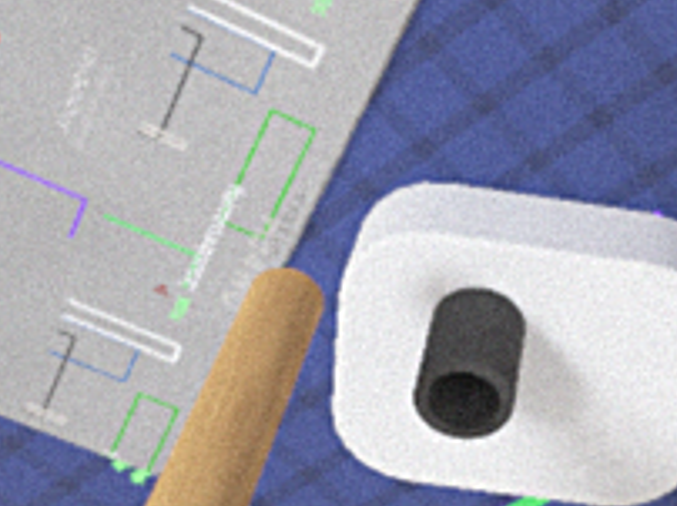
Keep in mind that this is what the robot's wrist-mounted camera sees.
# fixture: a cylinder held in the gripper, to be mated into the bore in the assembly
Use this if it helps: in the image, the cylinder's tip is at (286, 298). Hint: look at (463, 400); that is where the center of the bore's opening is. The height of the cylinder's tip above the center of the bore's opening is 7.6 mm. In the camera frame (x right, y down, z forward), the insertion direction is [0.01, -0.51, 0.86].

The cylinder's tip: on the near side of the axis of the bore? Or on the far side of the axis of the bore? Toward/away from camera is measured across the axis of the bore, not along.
near side
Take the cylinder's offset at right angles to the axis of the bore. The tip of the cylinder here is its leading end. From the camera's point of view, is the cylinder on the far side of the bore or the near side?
The near side
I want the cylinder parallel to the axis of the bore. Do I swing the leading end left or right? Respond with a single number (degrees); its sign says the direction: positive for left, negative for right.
0
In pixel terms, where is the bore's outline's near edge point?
(473, 373)
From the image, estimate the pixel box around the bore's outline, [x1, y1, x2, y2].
[425, 371, 500, 429]
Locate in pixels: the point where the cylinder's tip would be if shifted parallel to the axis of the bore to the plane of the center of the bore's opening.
(304, 256)
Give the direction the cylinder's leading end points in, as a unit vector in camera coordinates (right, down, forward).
[0.01, -0.51, 0.86]
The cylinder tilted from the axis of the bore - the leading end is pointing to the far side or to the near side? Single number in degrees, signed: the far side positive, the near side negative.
0
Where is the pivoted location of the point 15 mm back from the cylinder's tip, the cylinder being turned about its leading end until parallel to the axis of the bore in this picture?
(245, 395)
